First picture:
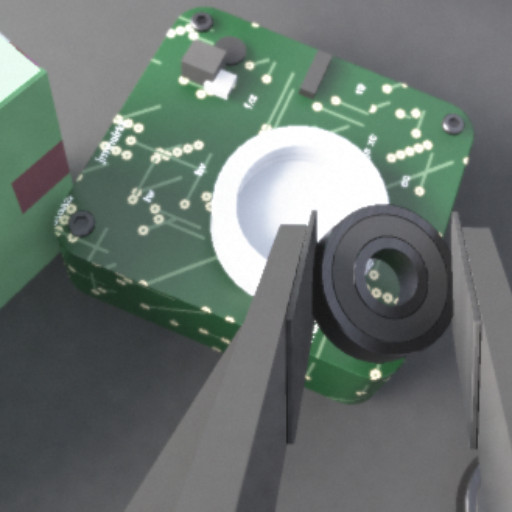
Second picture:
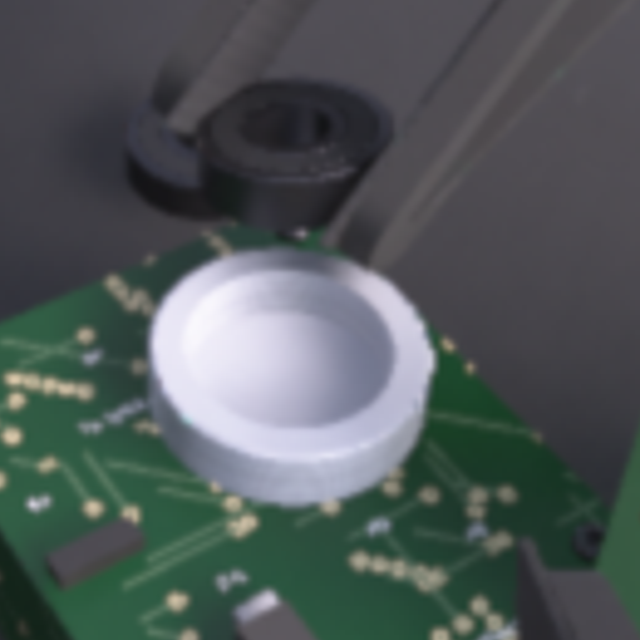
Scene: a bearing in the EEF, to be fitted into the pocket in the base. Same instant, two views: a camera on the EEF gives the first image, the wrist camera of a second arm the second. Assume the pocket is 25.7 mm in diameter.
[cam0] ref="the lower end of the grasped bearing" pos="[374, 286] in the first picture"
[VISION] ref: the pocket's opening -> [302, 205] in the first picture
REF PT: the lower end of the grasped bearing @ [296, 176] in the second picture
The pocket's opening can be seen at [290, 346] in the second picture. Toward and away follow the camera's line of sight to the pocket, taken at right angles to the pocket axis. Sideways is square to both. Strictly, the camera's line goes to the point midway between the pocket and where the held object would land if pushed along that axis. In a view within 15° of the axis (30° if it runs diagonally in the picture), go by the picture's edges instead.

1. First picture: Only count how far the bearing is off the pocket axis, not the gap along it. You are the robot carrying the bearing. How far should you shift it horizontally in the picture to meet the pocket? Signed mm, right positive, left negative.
-18 mm
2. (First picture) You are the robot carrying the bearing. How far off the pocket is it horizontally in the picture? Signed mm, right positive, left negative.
+18 mm
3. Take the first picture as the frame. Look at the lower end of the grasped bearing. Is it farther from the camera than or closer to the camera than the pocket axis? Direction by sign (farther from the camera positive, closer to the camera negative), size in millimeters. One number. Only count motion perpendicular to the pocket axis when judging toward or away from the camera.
-12
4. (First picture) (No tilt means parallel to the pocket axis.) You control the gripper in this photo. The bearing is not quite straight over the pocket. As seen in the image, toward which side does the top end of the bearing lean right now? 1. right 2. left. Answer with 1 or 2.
1
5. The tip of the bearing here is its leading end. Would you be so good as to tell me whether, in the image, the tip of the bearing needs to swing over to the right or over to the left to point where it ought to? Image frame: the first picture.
It needs to swing 11.6° over to the right.
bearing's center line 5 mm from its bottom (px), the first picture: [385, 280]
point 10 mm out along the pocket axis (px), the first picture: [309, 183]
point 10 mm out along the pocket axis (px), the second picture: [295, 289]
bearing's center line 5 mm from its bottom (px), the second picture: [295, 143]
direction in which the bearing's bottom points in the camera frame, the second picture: [0.07, 0.85, 0.53]
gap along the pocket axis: 8 mm
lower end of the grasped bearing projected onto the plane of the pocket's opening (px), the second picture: [292, 223]
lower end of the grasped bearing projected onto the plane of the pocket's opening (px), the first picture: [365, 300]
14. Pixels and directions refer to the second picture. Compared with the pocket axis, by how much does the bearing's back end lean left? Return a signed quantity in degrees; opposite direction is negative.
6.6
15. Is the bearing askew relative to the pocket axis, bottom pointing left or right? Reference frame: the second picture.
right
